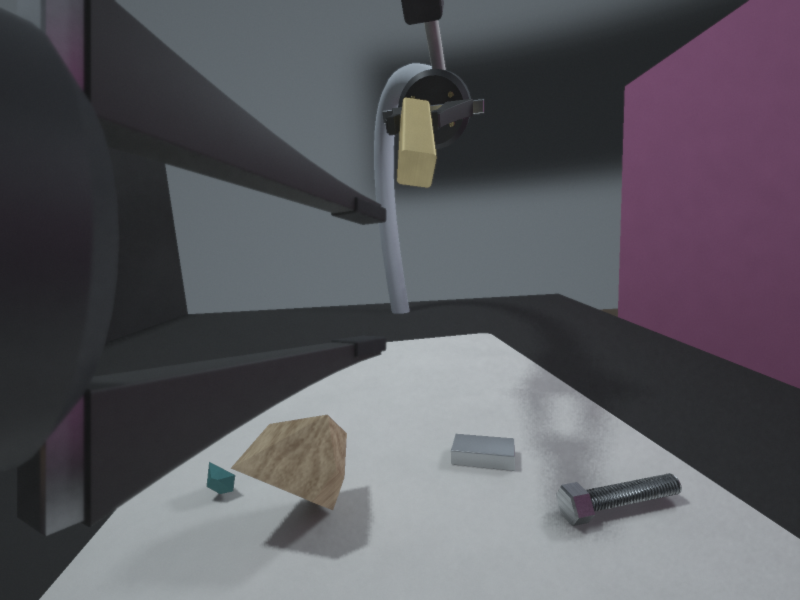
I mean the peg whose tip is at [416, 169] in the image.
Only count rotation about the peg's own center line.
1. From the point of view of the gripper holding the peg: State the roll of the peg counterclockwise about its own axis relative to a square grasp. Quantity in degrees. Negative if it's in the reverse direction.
17
